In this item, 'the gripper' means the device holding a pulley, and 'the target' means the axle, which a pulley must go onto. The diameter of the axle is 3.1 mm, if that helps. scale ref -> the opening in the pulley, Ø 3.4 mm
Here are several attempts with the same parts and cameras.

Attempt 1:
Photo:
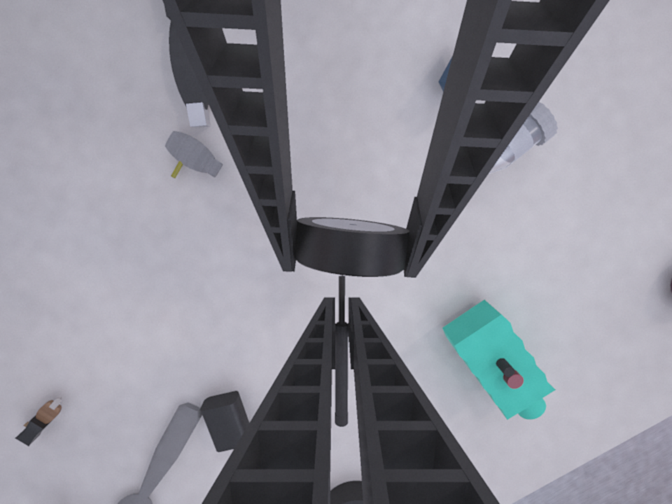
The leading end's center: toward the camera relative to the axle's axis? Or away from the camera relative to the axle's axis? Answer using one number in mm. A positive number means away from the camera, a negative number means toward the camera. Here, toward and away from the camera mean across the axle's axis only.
-5.4
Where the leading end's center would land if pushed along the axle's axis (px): [349, 279]

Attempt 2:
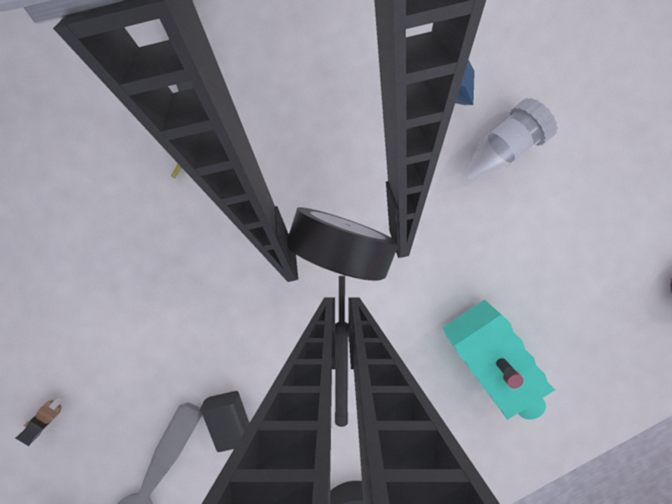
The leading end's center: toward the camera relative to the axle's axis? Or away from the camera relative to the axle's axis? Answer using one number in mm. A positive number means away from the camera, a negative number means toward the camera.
+0.8
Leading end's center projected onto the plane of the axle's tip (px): [336, 275]

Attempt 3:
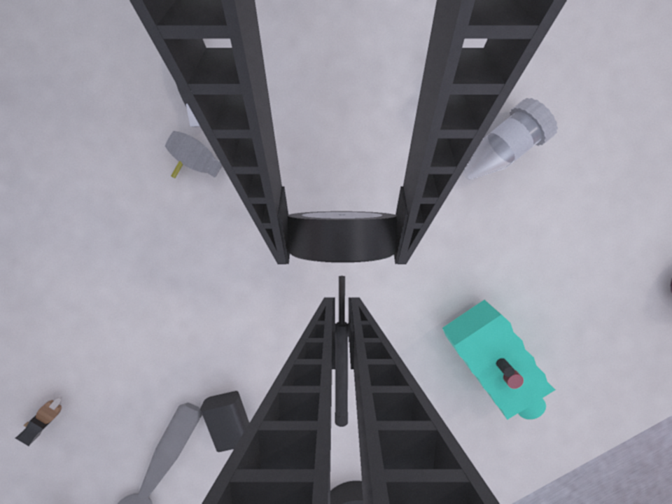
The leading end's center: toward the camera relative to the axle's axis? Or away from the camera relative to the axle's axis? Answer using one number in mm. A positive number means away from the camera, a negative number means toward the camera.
0.0
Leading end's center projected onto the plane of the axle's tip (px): [341, 276]

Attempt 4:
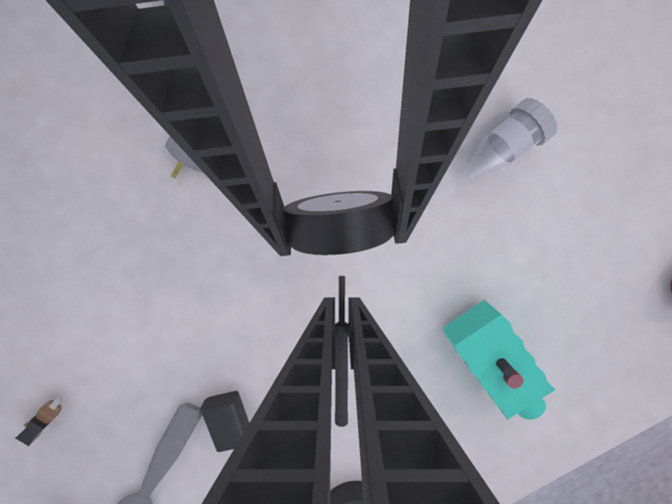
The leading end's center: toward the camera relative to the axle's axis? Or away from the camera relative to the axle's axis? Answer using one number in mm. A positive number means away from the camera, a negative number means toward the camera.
+2.9
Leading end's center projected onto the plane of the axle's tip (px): [341, 274]
